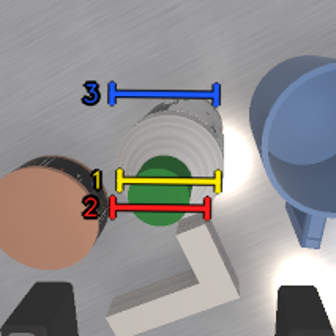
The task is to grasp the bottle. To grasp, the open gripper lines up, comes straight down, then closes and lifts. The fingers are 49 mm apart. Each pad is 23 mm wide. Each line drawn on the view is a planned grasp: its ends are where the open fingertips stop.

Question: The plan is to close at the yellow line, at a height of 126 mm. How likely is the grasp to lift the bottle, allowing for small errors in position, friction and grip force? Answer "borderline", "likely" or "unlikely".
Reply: likely
